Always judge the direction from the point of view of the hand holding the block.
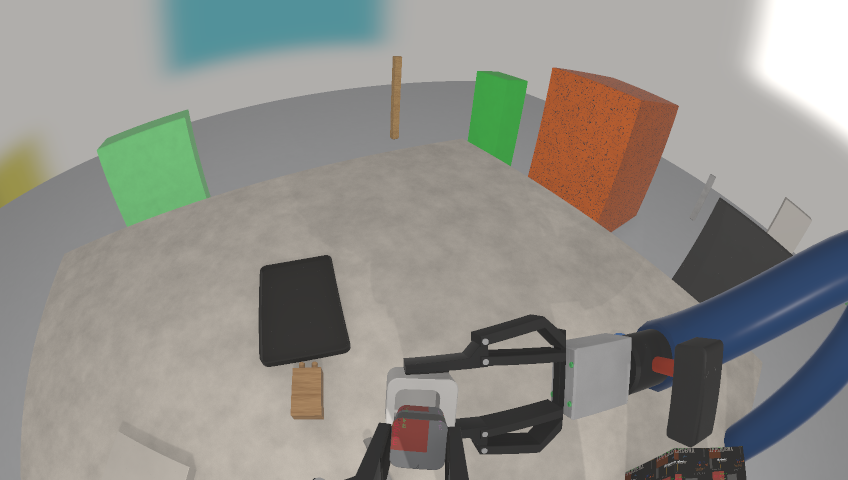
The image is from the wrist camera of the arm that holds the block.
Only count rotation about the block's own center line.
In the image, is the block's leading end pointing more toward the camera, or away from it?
away
